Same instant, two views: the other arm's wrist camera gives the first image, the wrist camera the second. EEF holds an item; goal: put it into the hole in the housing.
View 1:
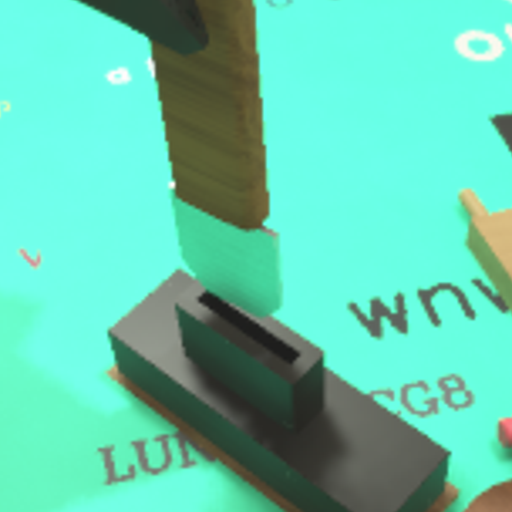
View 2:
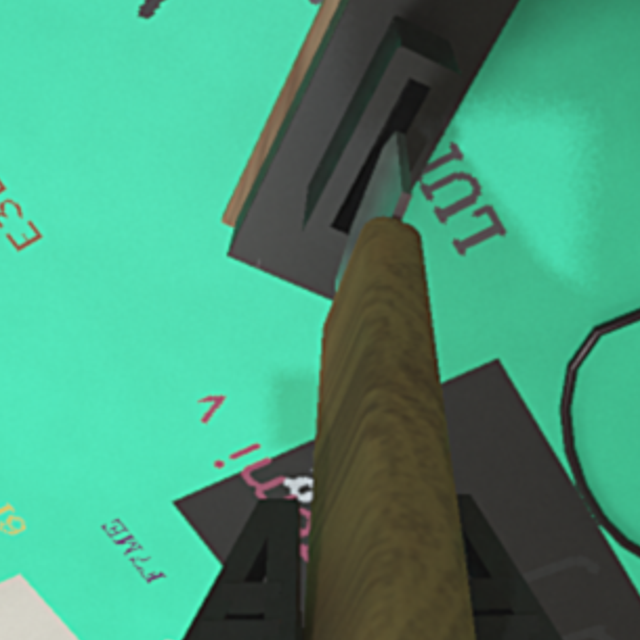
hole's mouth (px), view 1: [247, 326]
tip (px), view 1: [234, 303]
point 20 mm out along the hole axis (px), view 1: [241, 271]
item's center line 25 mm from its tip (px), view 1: [225, 230]
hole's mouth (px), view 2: [378, 160]
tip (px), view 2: [368, 190]
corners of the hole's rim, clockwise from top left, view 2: [409, 77], [431, 87], [350, 236], [329, 227]
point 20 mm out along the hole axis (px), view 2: [380, 207]
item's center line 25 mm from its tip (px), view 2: [370, 258]
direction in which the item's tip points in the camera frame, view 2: [0.03, -0.49, 0.87]
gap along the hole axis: 5.5 mm
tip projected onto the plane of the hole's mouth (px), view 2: [368, 178]
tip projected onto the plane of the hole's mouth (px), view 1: [236, 317]
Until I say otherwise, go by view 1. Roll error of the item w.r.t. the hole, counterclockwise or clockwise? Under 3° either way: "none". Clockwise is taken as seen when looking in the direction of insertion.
counterclockwise
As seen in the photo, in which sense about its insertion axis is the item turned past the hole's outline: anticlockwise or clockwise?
anticlockwise
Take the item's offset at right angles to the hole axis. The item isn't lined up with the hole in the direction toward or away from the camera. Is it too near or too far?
Too far
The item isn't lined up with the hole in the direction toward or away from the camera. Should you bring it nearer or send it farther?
Nearer
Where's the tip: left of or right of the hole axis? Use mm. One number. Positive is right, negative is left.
-2.5
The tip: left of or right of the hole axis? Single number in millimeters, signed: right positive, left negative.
-2.5
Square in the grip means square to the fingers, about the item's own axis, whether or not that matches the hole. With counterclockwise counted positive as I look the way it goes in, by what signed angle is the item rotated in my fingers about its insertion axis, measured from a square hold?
-21°
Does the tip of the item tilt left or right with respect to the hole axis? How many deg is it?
0°
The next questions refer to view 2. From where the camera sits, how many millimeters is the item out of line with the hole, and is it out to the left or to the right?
1.8 mm, to the left
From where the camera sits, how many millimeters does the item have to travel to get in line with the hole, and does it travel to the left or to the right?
1.8 mm, to the right
